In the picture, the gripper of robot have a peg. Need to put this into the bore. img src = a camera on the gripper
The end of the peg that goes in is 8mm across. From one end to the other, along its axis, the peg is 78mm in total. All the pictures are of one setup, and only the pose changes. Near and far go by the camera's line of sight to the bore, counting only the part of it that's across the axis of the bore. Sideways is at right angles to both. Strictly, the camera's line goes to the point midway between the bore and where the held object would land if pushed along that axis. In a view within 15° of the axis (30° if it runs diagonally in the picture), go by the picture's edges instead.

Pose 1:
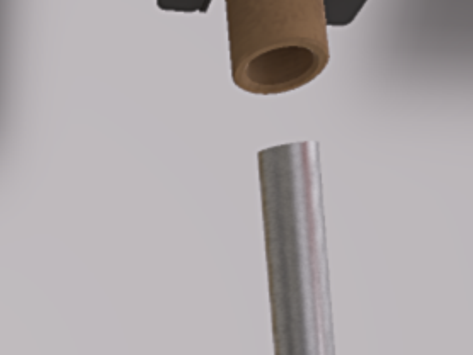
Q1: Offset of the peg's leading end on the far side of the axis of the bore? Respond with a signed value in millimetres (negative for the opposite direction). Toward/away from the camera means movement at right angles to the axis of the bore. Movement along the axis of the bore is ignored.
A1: 1
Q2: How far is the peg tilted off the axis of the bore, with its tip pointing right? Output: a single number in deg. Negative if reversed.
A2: 1
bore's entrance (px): (280,69)
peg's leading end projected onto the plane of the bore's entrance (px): (279,75)

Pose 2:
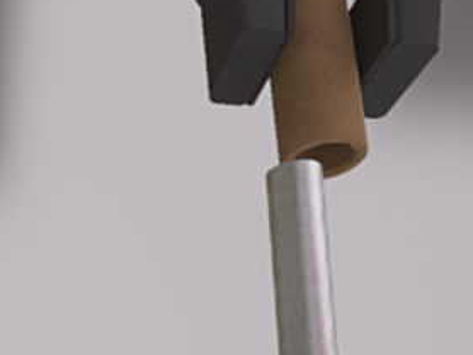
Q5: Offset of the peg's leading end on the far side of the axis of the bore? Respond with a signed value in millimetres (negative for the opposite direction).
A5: -6
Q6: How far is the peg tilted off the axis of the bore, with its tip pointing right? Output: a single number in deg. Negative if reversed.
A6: 2
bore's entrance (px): (323,160)
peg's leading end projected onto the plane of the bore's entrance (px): (290,148)

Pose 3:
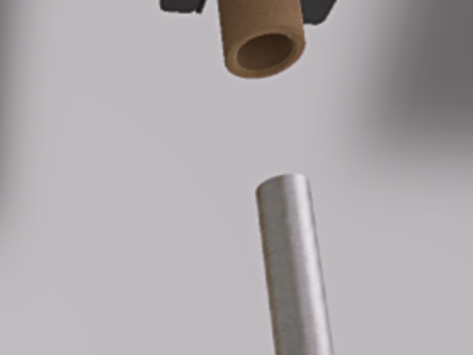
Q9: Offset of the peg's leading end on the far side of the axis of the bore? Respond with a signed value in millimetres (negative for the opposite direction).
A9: 0
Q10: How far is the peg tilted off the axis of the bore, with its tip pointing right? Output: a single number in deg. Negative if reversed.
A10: 0
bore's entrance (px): (264,54)
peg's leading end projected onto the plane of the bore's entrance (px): (264,53)

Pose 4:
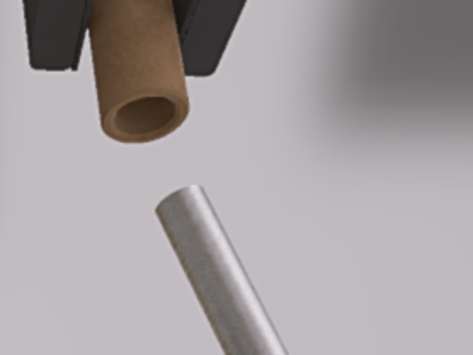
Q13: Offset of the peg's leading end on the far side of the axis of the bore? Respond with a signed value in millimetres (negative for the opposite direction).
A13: 13
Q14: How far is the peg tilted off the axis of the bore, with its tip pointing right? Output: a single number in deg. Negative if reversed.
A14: -15
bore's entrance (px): (145,119)
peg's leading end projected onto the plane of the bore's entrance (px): (172,162)
